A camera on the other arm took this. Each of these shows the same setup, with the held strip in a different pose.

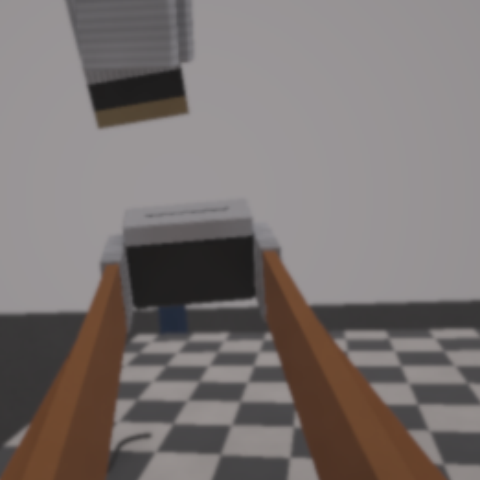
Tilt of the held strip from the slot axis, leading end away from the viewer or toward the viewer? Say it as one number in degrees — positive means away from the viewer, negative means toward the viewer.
+7.2
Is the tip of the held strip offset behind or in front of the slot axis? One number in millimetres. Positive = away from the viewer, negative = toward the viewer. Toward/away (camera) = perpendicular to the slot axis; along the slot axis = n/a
-7.6

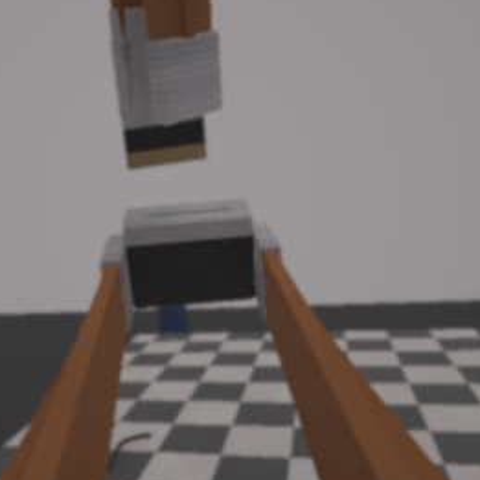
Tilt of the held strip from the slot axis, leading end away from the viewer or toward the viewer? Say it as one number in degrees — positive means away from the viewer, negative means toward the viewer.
-3.2
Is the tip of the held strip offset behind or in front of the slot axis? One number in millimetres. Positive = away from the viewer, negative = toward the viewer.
+4.1

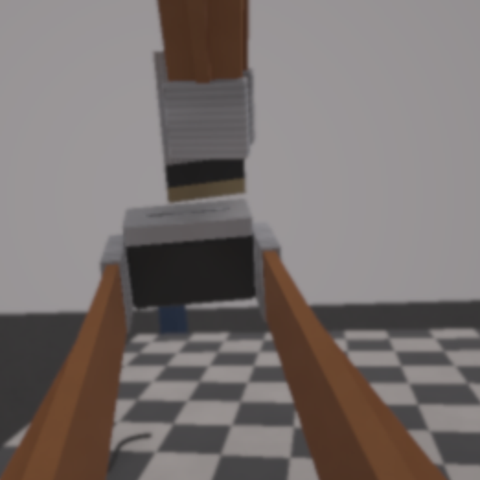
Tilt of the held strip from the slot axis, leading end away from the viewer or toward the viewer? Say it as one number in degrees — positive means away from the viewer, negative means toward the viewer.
-2.1
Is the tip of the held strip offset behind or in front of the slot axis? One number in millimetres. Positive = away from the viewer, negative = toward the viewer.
+3.9

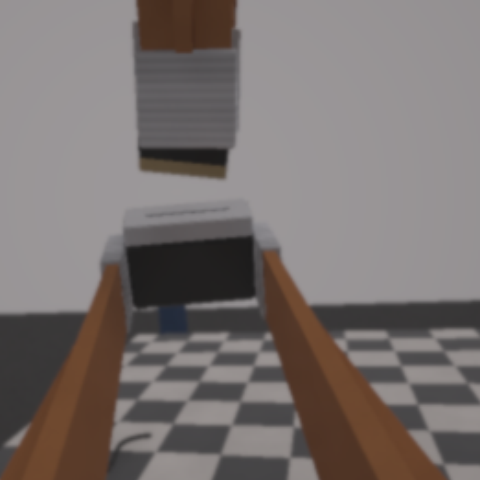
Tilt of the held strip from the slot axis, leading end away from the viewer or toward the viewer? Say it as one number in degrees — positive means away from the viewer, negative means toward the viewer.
+23.3
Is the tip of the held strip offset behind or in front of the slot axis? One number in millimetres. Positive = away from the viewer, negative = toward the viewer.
-5.5

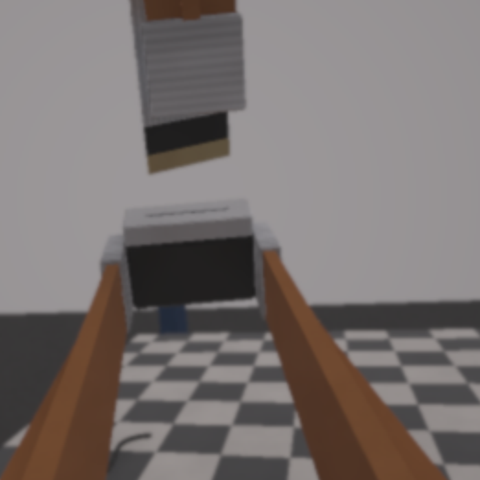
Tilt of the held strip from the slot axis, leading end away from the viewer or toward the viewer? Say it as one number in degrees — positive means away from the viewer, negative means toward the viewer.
-2.8
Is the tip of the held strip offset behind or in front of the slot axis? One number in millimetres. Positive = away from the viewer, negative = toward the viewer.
-12.2

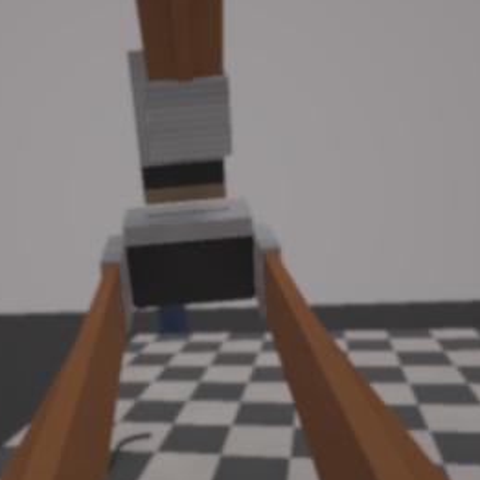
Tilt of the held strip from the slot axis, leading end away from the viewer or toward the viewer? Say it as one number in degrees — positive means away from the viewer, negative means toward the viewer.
0.0
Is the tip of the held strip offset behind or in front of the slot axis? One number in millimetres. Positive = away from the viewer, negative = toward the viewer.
0.0

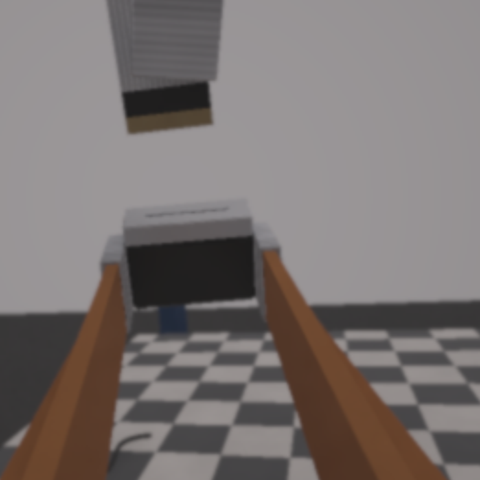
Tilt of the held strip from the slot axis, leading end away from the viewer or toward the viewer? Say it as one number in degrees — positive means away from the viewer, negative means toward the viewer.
+0.2
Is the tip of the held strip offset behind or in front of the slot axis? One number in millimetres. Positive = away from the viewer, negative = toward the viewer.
0.0

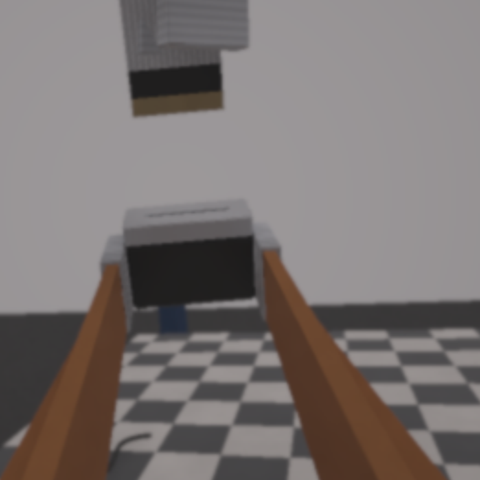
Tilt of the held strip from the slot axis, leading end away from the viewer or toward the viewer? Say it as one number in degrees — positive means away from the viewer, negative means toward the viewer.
0.0
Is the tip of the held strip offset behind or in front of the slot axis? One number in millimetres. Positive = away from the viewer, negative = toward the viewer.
-5.8
